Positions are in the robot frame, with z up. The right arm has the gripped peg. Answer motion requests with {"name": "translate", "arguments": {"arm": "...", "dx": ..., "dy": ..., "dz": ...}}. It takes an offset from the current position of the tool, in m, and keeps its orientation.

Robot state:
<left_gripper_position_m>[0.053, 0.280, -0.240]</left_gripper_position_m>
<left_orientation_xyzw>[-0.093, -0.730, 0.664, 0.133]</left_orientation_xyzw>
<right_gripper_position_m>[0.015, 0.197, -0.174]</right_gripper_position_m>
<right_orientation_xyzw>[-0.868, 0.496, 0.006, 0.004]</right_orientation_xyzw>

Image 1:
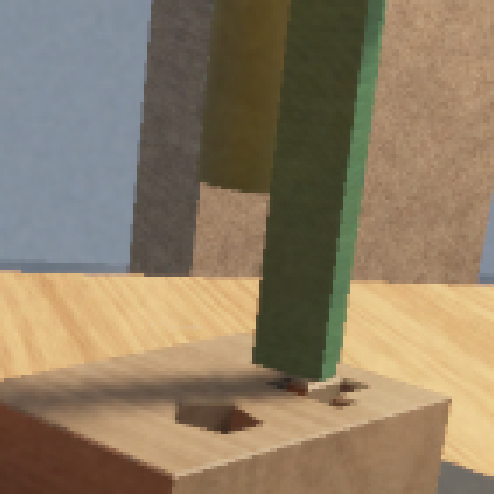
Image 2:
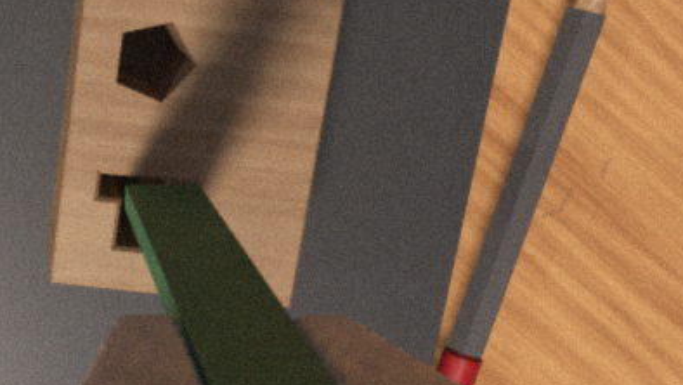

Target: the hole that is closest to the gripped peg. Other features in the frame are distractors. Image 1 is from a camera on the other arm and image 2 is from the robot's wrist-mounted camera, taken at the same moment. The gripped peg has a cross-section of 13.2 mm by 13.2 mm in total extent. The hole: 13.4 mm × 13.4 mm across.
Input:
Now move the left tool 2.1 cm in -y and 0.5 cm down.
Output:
{"name": "translate", "arguments": {"arm": "left", "dx": 0.000, "dy": -0.021, "dz": -0.005}}

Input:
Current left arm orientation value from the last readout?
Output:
[-0.093, -0.730, 0.664, 0.133]
